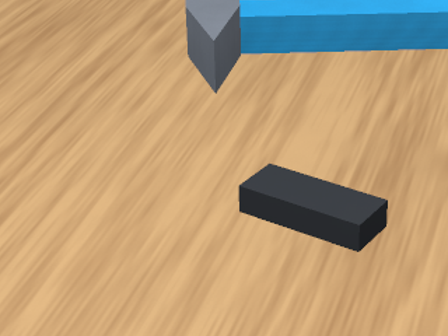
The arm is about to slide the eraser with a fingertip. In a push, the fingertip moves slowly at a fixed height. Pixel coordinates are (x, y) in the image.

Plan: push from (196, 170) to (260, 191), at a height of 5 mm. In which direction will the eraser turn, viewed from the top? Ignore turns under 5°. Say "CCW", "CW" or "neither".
neither
